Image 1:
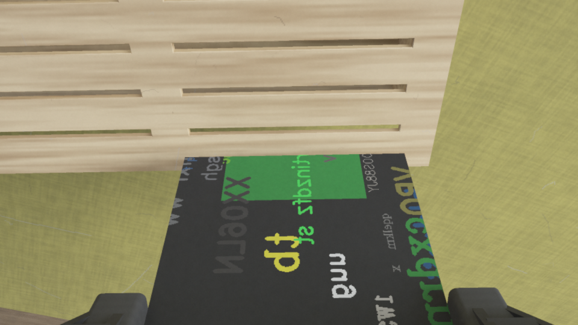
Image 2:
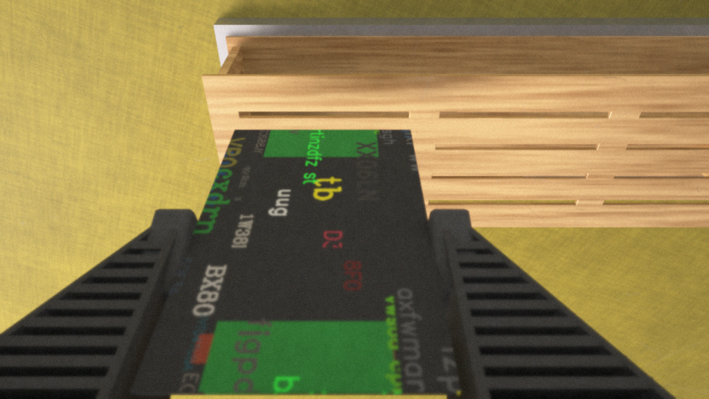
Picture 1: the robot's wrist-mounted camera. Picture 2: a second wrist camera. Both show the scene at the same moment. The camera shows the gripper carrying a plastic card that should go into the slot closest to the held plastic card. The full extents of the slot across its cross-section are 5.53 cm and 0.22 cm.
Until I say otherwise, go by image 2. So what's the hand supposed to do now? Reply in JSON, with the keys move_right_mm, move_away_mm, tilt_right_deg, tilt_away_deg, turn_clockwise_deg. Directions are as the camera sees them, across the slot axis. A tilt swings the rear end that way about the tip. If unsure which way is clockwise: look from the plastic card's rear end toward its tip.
{"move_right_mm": 0.0, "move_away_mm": 0.2, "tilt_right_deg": 0, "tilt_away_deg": 0, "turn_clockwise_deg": 0}

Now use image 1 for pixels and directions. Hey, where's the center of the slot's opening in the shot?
(294, 130)

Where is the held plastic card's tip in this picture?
(294, 156)

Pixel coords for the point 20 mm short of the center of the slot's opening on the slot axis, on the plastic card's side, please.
(295, 182)

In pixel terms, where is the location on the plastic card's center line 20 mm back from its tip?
(295, 215)

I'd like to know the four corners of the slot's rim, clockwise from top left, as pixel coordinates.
(188, 128), (399, 124), (398, 131), (190, 135)

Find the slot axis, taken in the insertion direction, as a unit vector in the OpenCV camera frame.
[0.00, -0.65, 0.76]

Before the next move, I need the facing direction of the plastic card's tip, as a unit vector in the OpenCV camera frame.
[0.00, -0.65, 0.76]

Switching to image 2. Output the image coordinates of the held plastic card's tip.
(322, 130)

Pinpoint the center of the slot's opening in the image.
(324, 115)

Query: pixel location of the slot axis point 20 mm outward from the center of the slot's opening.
(321, 147)

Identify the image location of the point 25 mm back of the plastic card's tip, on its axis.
(317, 177)

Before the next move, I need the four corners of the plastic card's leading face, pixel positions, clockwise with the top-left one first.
(239, 129), (406, 129), (405, 131), (239, 131)

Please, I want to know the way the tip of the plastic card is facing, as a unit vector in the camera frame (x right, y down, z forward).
[0.00, -0.62, 0.79]

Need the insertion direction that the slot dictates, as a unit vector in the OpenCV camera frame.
[0.00, -0.62, 0.79]

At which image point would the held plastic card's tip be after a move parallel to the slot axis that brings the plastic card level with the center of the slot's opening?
(324, 114)

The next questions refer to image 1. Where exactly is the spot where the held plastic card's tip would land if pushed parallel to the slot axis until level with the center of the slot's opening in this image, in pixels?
(294, 130)

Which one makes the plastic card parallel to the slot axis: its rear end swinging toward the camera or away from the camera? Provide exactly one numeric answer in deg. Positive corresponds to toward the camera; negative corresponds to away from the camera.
0
